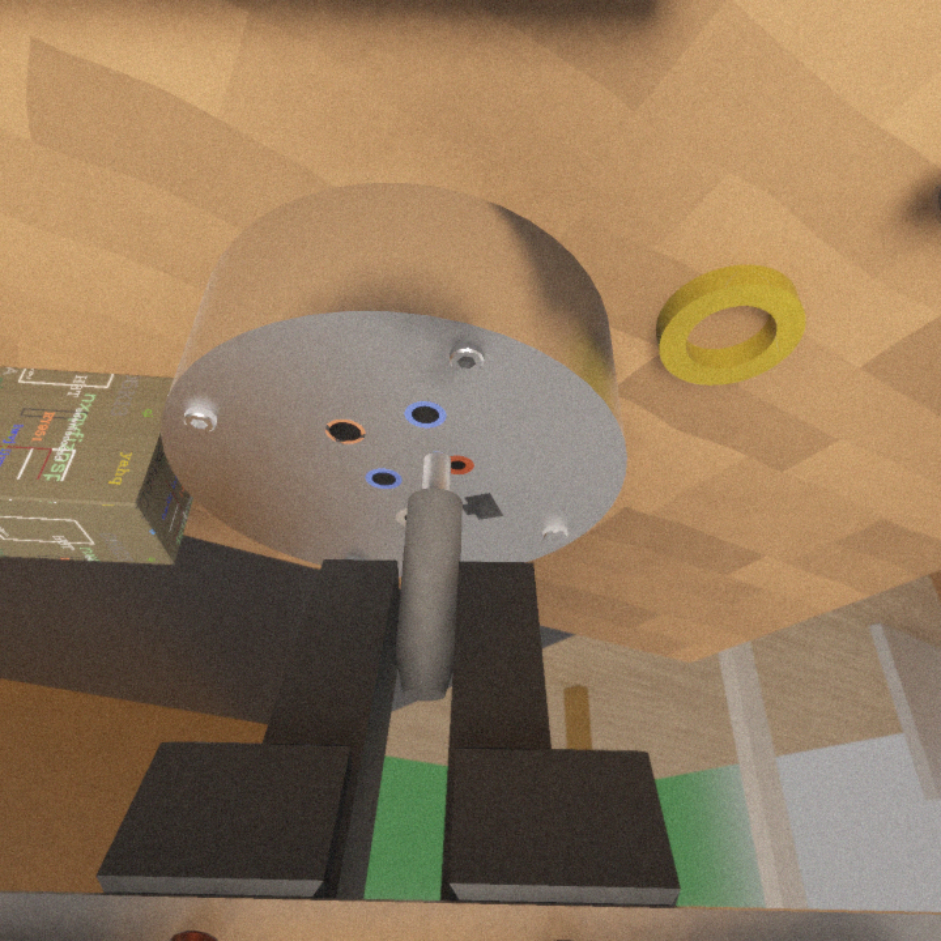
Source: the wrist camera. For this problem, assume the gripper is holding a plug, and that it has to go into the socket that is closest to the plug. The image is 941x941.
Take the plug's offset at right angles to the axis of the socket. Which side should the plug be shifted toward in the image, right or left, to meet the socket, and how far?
Left, 3.2 mm
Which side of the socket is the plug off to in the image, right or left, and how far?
Right, 3.2 mm
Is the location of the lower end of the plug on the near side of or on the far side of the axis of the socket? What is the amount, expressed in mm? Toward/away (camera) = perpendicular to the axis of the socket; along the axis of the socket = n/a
1.9 mm to the near side
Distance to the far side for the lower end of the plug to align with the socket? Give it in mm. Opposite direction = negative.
+1.9
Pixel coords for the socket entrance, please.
(425, 414)
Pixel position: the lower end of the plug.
(437, 456)
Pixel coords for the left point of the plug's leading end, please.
(428, 456)
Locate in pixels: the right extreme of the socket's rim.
(439, 415)
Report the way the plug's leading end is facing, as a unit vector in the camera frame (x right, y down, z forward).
[0.02, -0.83, 0.56]
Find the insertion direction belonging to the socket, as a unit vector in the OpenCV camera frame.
[0.02, -0.83, 0.56]
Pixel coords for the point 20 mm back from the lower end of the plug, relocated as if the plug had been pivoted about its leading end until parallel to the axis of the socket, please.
(432, 543)
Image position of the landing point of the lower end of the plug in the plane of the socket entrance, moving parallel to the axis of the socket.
(440, 410)
